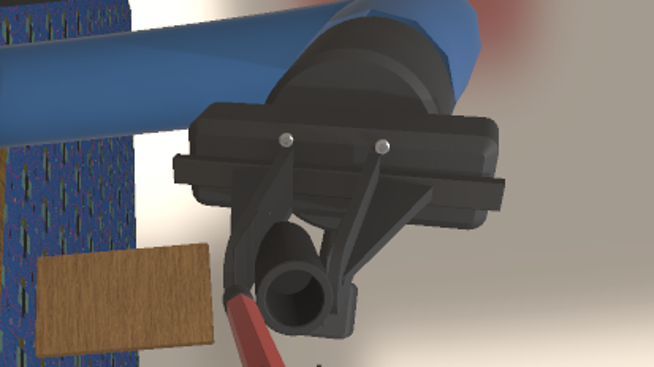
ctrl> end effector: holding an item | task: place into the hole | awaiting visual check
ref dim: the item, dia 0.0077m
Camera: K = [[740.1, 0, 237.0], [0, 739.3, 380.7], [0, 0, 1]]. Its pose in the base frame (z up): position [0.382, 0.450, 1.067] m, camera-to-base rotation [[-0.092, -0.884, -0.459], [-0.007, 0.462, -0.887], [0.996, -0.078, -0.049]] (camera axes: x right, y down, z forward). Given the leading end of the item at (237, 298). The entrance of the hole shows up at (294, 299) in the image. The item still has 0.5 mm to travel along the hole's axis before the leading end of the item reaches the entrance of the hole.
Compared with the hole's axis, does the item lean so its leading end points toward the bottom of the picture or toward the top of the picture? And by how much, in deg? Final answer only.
0°

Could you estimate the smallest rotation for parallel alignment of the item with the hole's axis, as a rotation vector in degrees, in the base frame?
[-6, 1, 0]

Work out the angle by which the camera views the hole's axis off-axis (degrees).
15

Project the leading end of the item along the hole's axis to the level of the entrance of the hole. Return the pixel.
(237, 297)

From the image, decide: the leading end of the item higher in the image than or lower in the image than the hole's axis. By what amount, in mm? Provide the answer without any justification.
0 mm

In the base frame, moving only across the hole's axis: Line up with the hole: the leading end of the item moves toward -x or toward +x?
-x

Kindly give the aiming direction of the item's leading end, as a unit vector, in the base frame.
[-0.11, -0.99, -0.11]

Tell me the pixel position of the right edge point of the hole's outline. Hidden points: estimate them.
(323, 299)

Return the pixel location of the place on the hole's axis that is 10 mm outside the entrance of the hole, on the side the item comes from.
(296, 309)

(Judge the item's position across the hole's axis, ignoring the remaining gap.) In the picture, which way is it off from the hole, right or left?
left

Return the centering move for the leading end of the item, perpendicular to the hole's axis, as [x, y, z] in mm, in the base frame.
[-1.6, 0.2, 14.6]

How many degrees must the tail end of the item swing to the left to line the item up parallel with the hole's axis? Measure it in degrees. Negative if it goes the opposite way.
6

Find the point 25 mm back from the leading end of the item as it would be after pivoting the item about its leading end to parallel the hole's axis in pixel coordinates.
(234, 326)

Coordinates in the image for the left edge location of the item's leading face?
(225, 298)

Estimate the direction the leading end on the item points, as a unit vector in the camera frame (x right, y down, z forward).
[-0.09, -0.35, 0.93]

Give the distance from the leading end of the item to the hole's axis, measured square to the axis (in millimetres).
15
